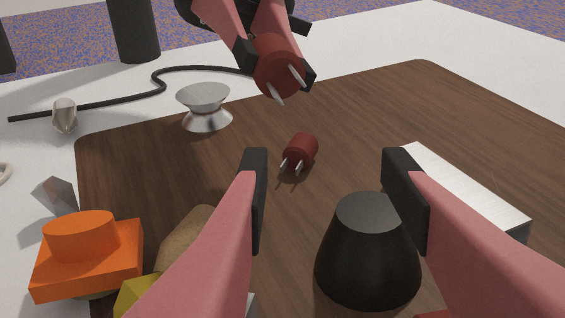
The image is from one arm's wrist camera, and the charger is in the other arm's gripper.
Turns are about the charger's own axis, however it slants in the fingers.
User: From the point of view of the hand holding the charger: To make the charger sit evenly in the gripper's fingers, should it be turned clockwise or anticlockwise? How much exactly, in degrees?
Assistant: 29° clockwise

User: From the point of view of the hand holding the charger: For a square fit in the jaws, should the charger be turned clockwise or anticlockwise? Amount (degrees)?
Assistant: 29° clockwise

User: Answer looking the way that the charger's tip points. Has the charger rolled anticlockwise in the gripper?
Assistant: yes

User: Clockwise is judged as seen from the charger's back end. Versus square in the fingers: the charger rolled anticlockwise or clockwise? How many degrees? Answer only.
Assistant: 29° anticlockwise
